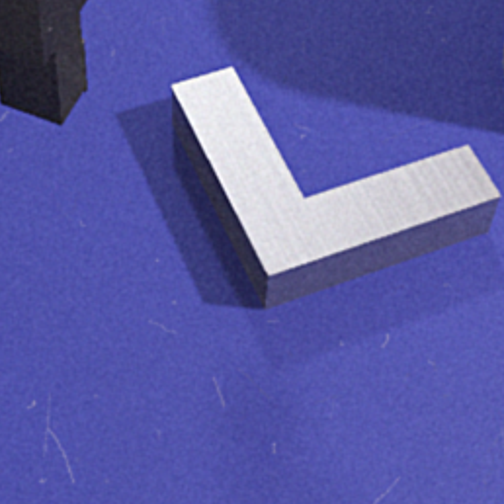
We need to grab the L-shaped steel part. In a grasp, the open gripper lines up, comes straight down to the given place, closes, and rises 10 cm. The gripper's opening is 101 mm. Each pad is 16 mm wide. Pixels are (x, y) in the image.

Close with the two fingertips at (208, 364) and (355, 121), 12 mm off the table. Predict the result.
It's held firmly, and lifts cleanly.
